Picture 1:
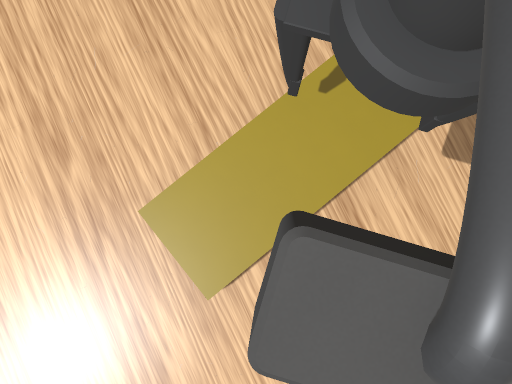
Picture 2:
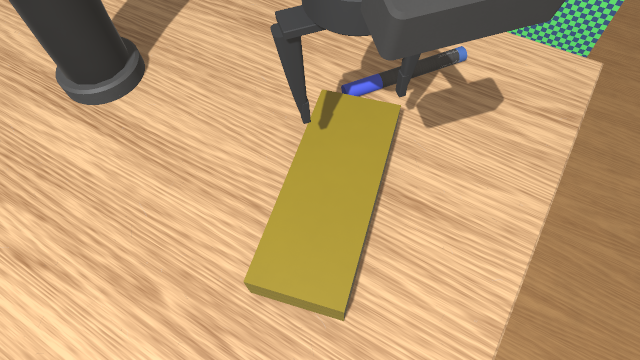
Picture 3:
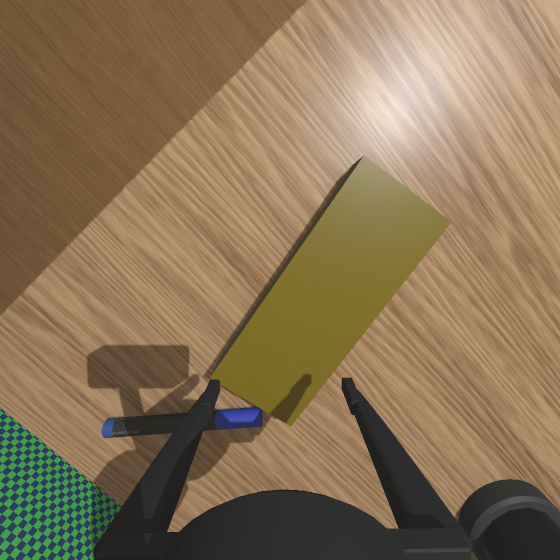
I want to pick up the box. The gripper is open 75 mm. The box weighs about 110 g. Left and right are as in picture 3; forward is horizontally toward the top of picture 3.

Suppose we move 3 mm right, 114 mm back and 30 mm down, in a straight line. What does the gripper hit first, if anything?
Nothing
